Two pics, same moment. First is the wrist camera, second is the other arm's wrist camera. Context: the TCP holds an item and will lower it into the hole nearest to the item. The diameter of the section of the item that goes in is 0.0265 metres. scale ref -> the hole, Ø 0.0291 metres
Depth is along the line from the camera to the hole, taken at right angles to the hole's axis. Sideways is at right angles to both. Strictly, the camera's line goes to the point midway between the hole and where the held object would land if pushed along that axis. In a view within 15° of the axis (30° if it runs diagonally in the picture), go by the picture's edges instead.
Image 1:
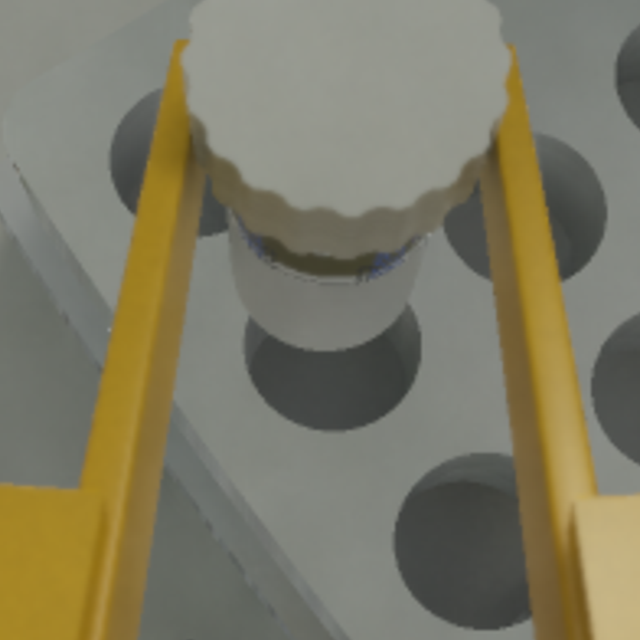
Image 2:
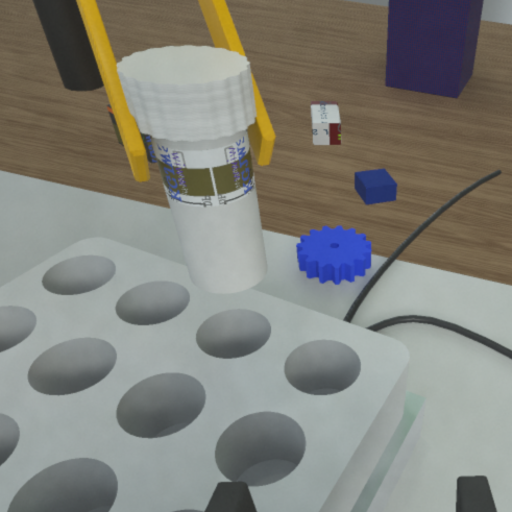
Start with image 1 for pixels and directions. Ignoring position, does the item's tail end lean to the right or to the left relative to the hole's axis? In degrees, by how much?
0 degrees
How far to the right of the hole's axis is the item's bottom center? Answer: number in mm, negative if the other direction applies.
-2.8
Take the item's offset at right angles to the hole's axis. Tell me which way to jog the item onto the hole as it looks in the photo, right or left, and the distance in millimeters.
Right, 2.8 millimeters
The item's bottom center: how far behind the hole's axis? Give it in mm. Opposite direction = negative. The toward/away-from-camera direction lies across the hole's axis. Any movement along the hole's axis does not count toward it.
3.6
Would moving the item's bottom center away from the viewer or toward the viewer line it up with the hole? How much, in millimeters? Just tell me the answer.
Toward, 3.6 mm
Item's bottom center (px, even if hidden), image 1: (324, 263)
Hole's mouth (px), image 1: (332, 345)
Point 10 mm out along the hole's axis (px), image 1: (335, 329)
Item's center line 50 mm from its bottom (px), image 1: (339, 129)
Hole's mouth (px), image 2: (234, 332)
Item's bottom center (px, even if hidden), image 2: (229, 272)
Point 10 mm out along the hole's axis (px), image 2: (229, 313)
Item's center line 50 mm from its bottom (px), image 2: (199, 131)
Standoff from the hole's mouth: 31.6 mm
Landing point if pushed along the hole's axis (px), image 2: (243, 336)
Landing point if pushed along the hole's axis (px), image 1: (318, 321)
